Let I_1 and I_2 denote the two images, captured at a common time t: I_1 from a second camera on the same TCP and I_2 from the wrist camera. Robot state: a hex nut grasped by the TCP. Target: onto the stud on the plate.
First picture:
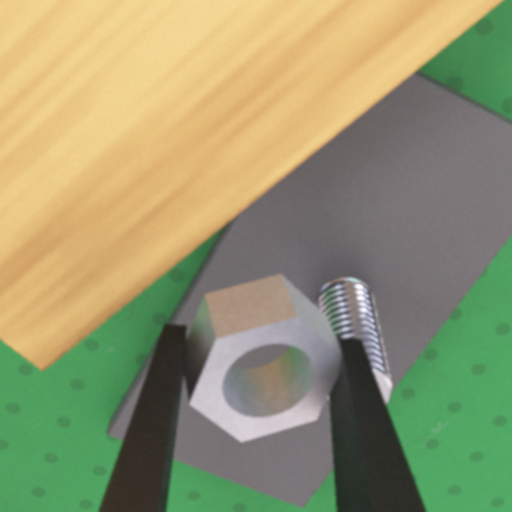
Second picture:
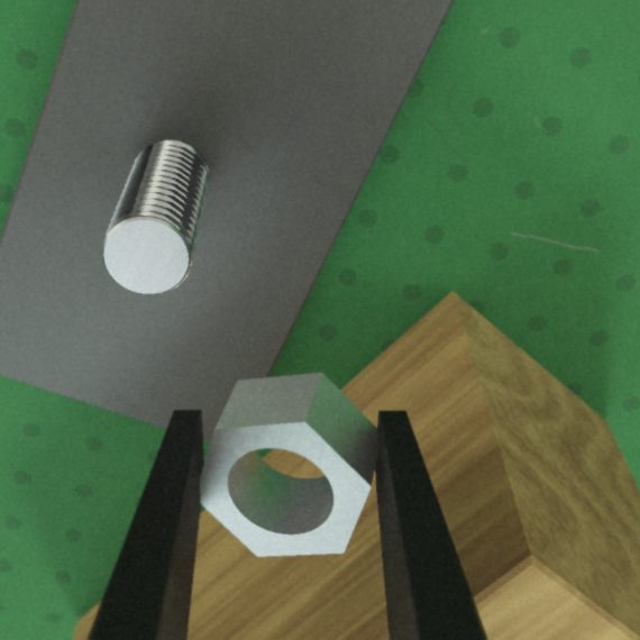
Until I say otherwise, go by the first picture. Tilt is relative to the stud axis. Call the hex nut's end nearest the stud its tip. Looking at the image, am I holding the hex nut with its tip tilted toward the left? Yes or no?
Yes
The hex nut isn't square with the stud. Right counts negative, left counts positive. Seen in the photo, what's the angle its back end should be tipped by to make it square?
12°
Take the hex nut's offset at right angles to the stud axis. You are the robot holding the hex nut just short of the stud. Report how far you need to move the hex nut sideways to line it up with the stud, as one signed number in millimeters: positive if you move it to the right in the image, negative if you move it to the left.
+15.9 mm
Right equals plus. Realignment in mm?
15.9 mm
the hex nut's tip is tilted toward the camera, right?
yes
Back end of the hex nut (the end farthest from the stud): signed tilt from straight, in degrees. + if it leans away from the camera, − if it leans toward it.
3°
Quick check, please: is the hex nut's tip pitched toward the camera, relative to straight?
Yes
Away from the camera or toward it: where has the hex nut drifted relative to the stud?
Toward it
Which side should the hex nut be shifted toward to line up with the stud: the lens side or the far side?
the far side
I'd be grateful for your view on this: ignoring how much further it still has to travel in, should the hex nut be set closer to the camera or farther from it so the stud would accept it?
farther
